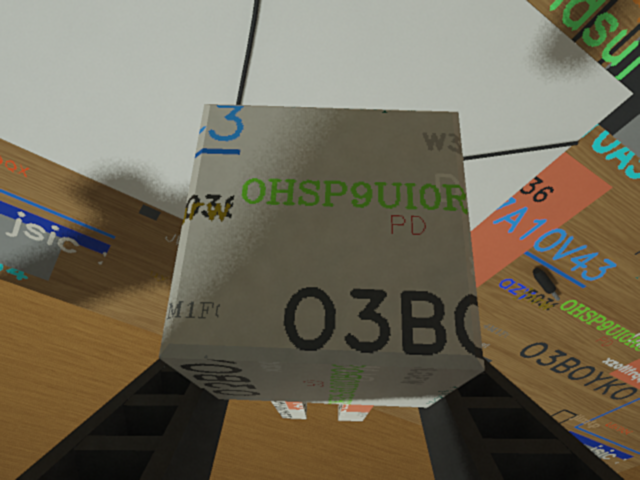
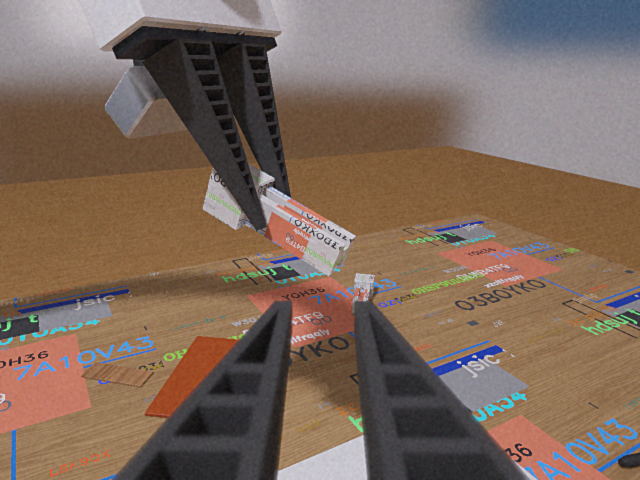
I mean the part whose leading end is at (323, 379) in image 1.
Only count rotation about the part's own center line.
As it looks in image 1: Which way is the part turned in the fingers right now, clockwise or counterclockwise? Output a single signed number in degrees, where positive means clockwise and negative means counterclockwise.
2
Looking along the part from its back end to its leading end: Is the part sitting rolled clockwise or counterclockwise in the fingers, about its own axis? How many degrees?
clockwise, 2°
